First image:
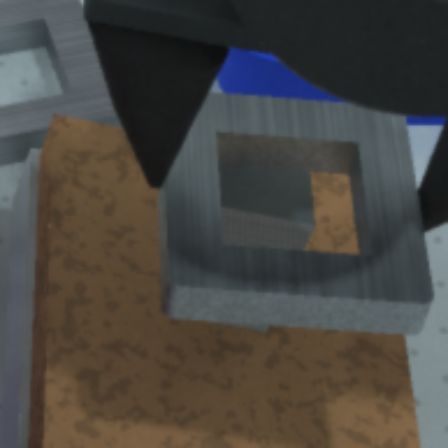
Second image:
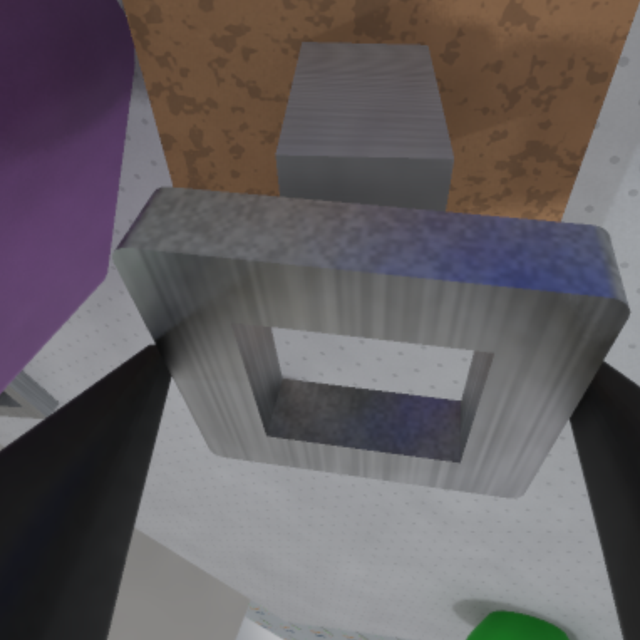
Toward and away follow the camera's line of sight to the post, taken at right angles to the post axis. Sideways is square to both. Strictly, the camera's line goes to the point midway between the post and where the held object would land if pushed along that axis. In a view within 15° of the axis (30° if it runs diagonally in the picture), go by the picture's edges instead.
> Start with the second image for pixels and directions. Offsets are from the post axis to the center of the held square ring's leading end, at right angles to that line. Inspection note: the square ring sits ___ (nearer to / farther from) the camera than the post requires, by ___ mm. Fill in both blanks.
Farther from, 16.5 mm
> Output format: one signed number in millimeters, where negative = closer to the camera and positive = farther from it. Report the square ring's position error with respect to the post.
16.5
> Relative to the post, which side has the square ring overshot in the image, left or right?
Right
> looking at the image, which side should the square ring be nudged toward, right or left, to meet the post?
left
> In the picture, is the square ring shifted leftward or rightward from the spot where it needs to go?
It's shifted rightward.
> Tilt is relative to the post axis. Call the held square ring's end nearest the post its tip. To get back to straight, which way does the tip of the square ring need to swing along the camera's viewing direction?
Away from the camera
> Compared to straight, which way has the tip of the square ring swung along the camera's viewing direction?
Toward the camera
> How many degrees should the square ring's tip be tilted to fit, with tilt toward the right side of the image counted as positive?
-8°
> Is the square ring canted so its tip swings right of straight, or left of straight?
Right
